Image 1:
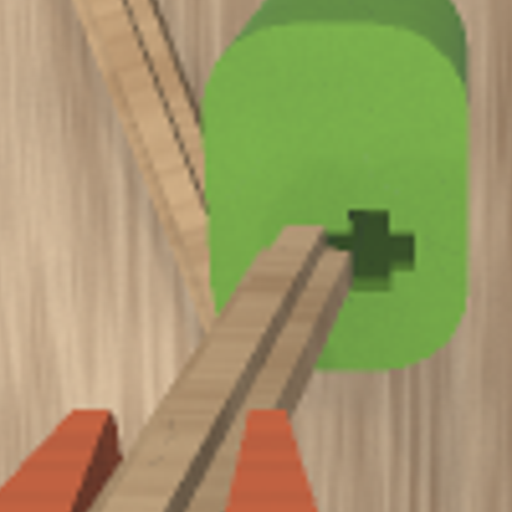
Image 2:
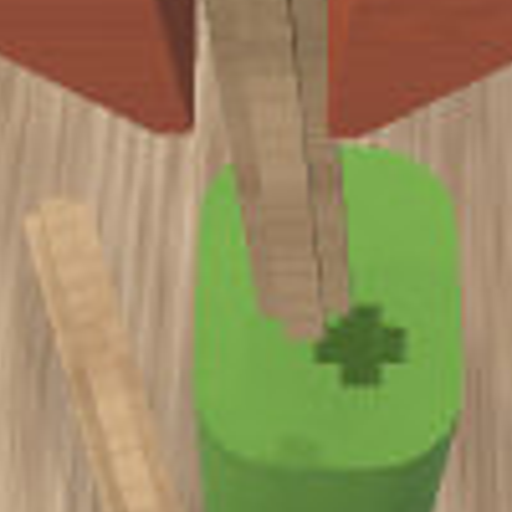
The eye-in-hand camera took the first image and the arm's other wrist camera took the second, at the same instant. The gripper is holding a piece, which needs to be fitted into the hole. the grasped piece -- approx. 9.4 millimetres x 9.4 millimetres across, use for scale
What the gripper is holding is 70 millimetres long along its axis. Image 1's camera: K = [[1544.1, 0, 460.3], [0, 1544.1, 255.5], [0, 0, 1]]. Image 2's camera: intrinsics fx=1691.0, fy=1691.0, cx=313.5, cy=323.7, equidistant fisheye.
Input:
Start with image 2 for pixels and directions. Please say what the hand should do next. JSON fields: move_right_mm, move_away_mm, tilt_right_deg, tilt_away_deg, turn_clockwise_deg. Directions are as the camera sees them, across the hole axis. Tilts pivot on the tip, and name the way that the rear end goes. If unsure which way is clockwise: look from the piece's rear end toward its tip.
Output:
{"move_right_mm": 6.3, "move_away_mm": -0.5, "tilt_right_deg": 5, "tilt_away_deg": 0, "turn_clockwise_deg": 0}
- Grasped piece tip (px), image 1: (307, 266)
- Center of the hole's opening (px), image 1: (370, 251)
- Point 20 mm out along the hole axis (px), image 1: (359, 313)
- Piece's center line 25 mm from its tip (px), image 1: (259, 353)
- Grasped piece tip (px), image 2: (305, 299)
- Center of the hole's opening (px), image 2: (360, 344)
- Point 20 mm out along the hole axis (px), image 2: (371, 254)
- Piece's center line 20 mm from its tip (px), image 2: (292, 201)
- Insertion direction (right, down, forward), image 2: [-0.03, 0.45, 0.89]
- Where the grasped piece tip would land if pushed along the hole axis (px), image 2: (303, 335)
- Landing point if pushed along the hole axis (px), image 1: (314, 242)
